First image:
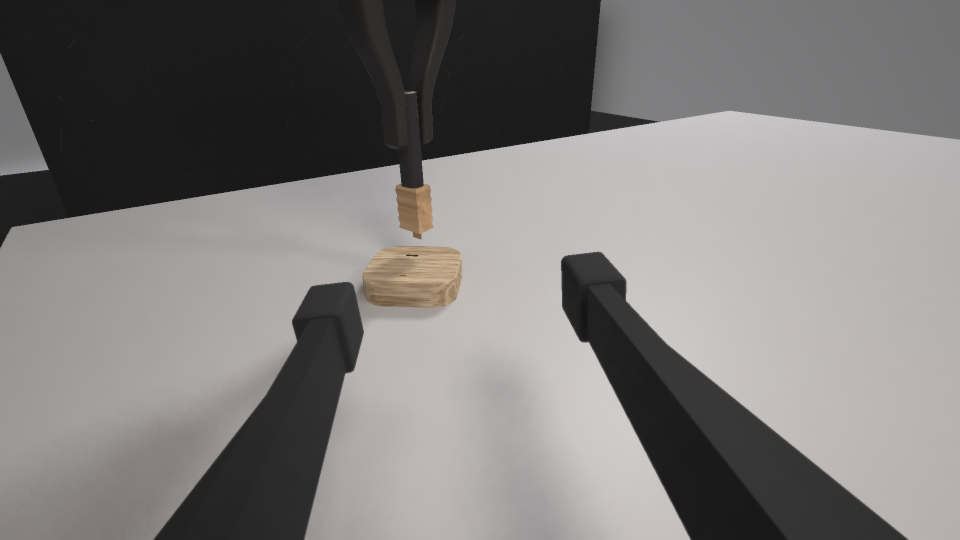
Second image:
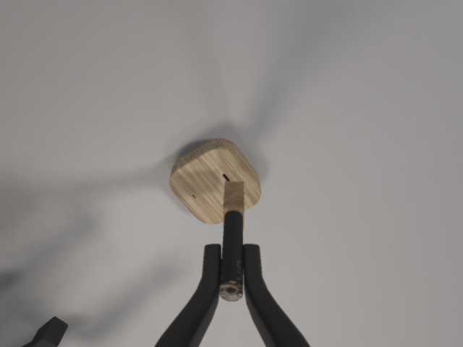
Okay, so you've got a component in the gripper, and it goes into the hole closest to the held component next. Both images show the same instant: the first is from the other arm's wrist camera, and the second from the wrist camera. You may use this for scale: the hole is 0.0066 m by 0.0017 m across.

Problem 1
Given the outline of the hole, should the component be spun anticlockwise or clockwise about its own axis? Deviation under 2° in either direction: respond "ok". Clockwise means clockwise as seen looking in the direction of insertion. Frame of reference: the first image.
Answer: Anticlockwise

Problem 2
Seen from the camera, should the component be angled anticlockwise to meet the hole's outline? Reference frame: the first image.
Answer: Yes

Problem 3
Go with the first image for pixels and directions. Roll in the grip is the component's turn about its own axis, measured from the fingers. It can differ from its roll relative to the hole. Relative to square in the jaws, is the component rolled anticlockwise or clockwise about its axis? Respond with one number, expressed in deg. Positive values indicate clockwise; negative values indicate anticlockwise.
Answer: 0

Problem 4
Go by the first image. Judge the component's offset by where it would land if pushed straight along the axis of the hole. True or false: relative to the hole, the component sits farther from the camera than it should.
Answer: True

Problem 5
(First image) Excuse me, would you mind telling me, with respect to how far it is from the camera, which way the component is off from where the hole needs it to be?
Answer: Too far from the camera

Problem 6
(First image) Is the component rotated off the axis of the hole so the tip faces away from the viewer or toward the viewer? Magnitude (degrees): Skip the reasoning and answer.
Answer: Away, 1°

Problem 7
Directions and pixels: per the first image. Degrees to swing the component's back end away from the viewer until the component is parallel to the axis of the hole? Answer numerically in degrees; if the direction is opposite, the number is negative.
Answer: +1

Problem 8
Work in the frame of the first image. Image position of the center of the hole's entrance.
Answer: (412, 255)

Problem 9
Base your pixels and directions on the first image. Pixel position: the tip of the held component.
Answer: (417, 237)

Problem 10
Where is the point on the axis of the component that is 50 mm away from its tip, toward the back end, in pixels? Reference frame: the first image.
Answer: (408, 137)

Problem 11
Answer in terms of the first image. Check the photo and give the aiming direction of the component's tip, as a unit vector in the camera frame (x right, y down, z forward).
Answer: [0.02, 0.88, 0.47]

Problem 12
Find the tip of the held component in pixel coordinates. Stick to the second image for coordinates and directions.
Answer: (234, 186)

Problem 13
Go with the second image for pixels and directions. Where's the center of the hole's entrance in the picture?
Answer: (226, 178)

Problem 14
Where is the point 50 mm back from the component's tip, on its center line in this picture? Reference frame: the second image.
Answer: (232, 254)

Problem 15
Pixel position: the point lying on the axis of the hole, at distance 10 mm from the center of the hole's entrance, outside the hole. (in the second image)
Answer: (226, 188)

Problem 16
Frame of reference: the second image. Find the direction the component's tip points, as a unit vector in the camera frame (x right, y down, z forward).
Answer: [0.02, -0.53, 0.85]

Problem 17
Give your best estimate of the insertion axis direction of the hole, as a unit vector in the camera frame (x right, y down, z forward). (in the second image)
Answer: [0.00, -0.53, 0.85]

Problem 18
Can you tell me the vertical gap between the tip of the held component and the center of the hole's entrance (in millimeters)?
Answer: 8.2 mm

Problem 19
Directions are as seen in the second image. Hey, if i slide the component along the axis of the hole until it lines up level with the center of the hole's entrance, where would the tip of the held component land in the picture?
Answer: (234, 178)

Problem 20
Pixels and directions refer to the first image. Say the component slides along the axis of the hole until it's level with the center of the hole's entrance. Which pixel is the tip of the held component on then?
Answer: (418, 252)
